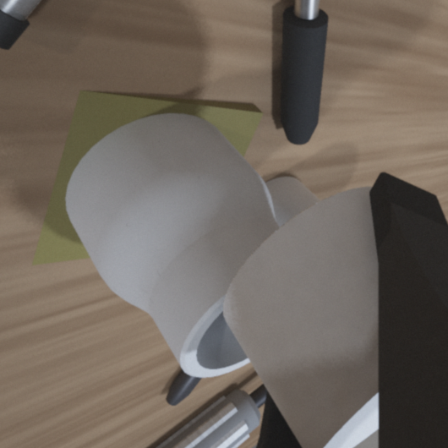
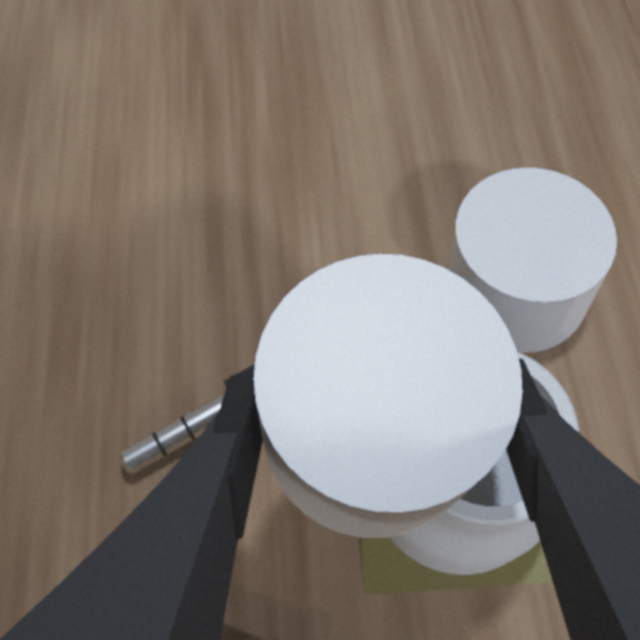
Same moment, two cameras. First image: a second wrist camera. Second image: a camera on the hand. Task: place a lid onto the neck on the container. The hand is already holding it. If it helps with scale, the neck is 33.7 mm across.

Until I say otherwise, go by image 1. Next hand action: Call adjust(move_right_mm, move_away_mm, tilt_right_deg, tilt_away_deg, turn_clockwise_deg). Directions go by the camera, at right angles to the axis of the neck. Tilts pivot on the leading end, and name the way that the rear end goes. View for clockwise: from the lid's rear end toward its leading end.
adjust(-16.6, 13.5, 3, -3, 0)
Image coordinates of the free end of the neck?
(256, 322)
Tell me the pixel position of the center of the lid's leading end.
(314, 261)
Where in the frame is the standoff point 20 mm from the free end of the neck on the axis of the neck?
(311, 398)
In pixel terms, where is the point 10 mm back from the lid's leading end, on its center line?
(345, 300)
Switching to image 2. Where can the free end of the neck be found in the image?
(488, 429)
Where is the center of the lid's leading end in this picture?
(372, 424)
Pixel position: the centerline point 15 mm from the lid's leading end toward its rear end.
(380, 400)
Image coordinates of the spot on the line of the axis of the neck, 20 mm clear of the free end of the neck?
(506, 399)
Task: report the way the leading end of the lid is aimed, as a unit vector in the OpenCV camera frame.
[-0.08, 0.41, 0.91]
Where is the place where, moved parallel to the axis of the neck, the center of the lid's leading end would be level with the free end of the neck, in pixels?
(372, 430)
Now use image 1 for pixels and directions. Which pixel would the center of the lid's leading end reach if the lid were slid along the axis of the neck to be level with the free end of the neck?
(302, 247)
